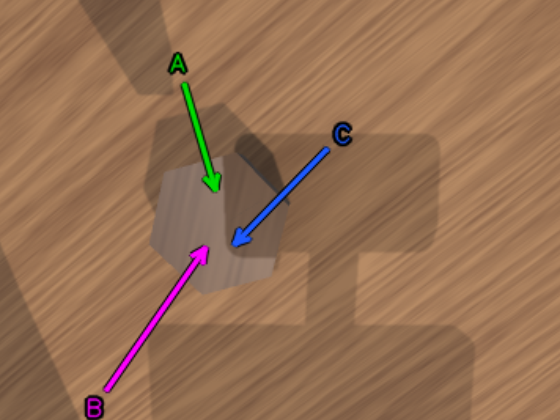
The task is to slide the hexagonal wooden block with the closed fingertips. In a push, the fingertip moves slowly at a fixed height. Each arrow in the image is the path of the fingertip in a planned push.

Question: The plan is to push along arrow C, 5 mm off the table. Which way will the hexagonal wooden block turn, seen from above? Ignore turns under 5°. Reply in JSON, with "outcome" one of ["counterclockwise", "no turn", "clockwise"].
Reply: {"outcome": "clockwise"}
